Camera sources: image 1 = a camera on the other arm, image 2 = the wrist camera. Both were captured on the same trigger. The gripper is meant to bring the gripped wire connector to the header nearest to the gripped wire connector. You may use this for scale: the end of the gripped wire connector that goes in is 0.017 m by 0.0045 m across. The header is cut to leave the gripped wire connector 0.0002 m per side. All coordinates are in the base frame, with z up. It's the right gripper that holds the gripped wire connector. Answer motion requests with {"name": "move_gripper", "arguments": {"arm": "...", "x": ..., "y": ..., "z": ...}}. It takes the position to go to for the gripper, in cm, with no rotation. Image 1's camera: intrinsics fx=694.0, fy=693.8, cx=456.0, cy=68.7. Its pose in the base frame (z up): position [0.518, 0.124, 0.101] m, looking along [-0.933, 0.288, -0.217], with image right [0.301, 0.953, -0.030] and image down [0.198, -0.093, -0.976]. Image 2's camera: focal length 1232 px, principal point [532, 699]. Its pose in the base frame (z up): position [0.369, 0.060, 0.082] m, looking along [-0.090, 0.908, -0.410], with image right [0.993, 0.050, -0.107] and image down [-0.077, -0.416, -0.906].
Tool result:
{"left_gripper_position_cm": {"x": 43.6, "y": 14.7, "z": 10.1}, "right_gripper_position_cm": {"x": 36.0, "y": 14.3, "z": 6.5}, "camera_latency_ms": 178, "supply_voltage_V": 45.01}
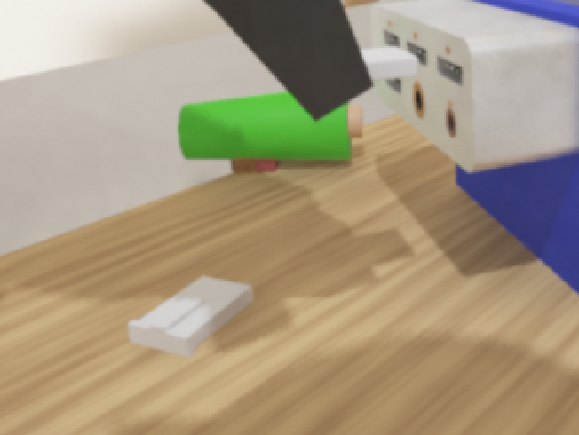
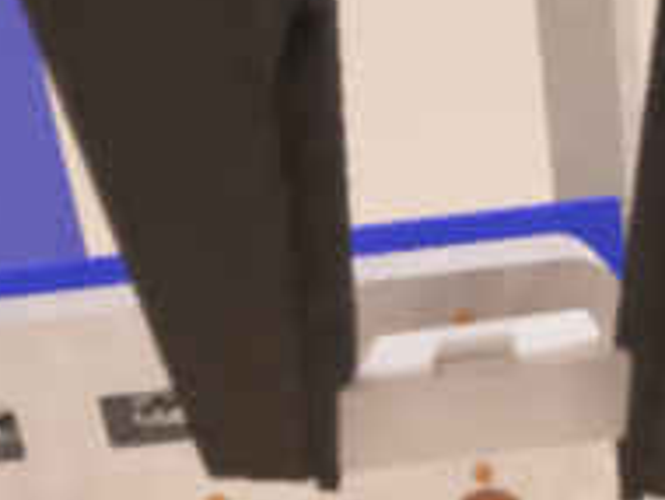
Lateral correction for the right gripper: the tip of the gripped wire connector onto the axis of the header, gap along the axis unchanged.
{"name": "move_gripper", "arguments": {"arm": "right", "x": 35.8, "y": 14.3, "z": 6.1}}
